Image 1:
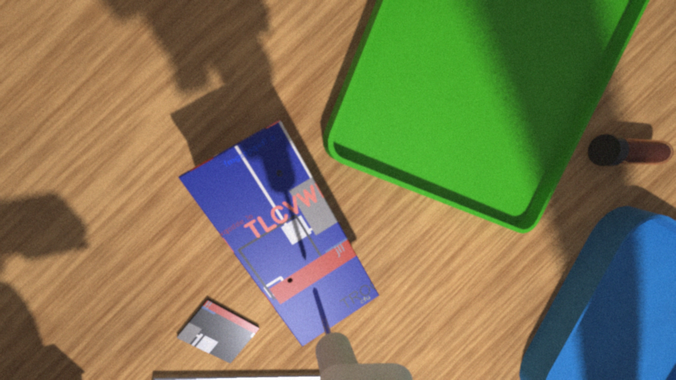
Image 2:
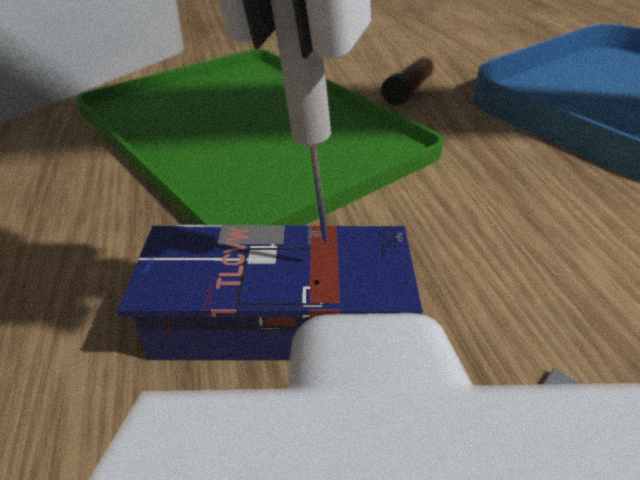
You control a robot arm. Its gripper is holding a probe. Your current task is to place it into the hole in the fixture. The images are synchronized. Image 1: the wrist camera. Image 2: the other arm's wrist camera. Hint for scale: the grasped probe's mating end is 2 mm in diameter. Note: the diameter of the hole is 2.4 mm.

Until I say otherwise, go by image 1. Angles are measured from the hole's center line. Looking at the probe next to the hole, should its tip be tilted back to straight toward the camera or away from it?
Its tip should be tilted back toward the camera.

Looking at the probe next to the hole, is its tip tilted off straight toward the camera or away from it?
Its tip is tilted off away from the camera.

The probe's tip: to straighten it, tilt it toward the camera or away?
Toward, by 6°.

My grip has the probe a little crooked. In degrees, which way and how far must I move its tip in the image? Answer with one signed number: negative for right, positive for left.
3°

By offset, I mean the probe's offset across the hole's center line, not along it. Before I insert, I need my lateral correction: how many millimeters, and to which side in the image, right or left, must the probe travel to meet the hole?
8.3 mm, left
